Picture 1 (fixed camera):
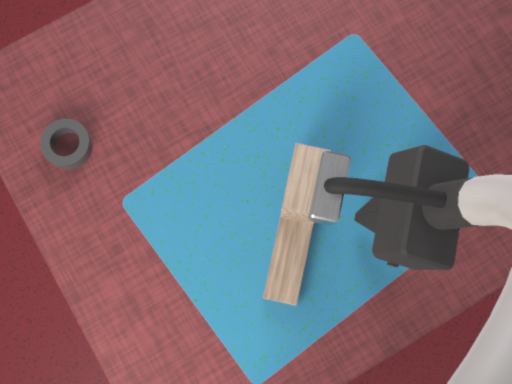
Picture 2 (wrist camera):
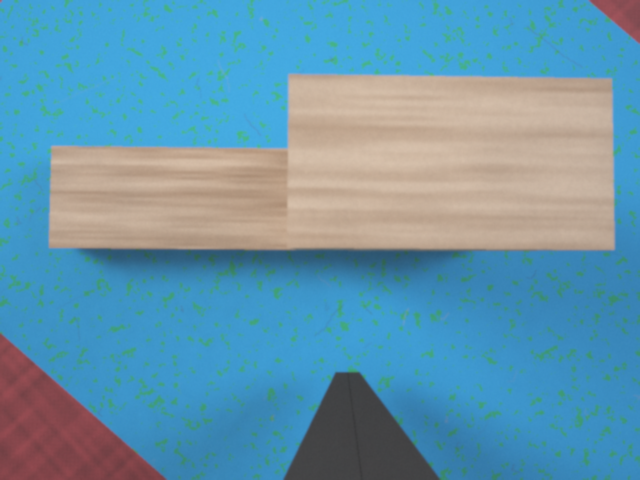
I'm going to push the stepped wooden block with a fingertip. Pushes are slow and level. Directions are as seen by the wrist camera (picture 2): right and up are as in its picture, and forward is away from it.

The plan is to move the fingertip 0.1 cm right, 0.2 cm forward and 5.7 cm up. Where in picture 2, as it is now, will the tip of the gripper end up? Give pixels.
(350, 213)

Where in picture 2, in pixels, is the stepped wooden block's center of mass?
(355, 192)

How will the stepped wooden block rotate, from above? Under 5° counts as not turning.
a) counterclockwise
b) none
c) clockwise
b
